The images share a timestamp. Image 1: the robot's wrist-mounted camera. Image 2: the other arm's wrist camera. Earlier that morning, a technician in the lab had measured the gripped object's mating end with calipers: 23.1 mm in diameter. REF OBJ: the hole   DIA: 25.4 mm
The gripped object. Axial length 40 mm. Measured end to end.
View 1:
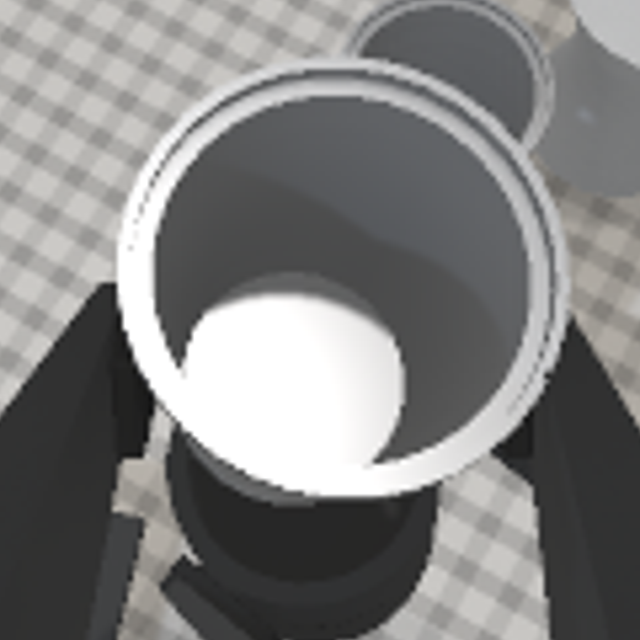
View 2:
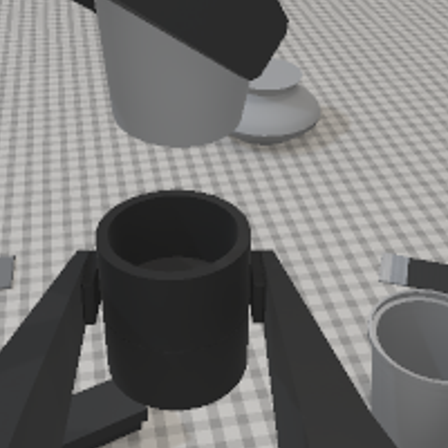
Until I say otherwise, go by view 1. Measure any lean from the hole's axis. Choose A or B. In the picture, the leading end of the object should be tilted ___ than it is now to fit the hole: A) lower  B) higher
A

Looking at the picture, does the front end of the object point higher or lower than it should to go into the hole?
higher

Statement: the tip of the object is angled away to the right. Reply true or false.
false

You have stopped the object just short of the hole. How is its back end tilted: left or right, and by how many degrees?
Right, 9°

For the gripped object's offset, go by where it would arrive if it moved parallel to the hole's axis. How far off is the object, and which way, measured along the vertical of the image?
2.0 mm toward the top

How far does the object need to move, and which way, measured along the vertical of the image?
2.0 mm toward the bottom
